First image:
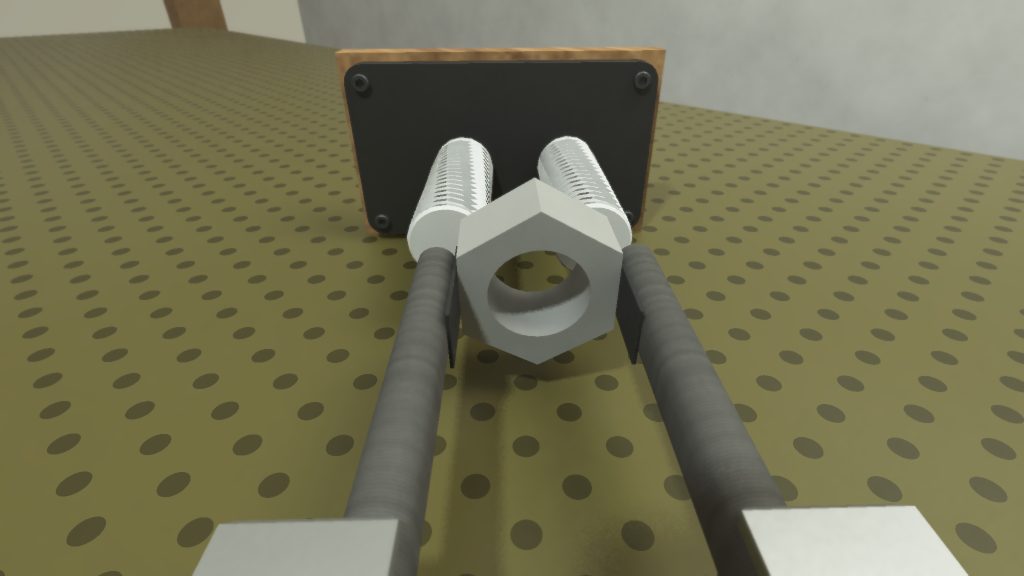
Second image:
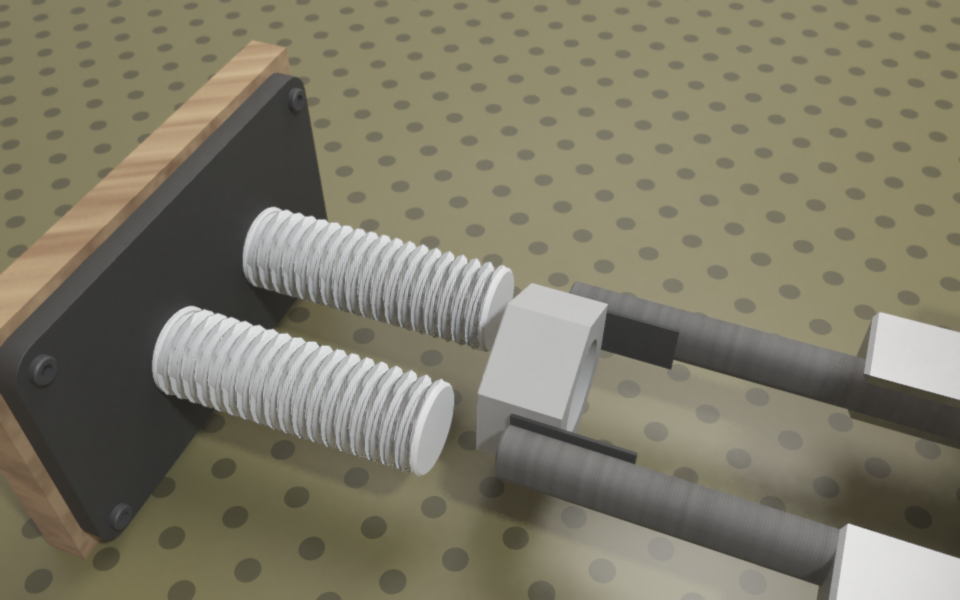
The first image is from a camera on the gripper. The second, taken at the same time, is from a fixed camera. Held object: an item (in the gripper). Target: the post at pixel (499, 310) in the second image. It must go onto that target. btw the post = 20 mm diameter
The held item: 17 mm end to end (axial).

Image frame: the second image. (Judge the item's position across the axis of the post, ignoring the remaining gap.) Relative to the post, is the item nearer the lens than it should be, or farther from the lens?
Nearer

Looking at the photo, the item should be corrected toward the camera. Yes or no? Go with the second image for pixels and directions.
No

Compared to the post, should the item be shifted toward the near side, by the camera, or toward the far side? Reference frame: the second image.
Toward the far side, 10.0 mm.

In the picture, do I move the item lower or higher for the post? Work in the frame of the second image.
Move it higher in the picture.

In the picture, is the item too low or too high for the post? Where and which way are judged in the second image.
It's too low in the picture.

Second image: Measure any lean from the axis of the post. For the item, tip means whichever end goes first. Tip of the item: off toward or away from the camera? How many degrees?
Toward, 2°
